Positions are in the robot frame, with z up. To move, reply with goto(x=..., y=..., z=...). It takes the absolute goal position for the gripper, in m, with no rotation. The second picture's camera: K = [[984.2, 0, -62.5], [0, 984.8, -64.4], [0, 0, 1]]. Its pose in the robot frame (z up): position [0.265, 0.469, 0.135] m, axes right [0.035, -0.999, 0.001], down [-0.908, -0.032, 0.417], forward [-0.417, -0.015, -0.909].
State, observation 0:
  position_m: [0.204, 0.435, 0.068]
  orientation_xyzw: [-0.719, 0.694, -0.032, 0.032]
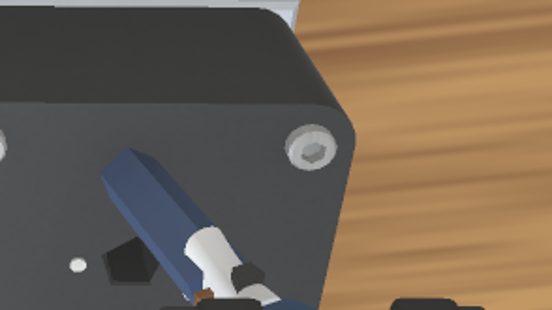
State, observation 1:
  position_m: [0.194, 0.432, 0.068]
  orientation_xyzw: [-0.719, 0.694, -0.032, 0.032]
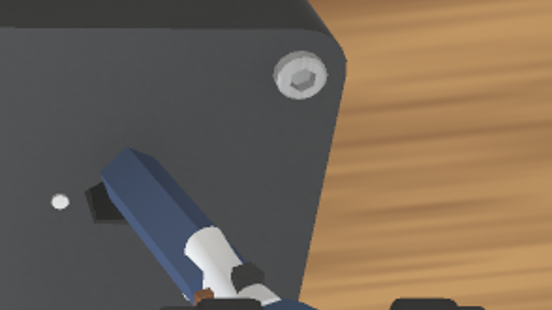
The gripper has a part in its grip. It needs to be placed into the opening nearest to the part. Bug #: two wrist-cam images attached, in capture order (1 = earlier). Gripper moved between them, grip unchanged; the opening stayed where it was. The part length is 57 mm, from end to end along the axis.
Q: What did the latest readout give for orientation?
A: [-0.719, 0.694, -0.032, 0.032]

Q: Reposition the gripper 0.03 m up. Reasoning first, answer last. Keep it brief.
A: Now at [0.194, 0.432, 0.068]
Move by [0.000, 0.000, 0.030]
x: 0.194 + 0.000 = 0.194
y: 0.432 + 0.000 = 0.432
z: 0.068 + 0.030 = 0.098
Final answer: goto(x=0.194, y=0.432, z=0.098)

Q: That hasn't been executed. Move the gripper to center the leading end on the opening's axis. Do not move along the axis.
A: goto(x=0.189, y=0.432, z=0.068)

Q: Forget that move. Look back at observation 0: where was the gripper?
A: [0.204, 0.435, 0.068]
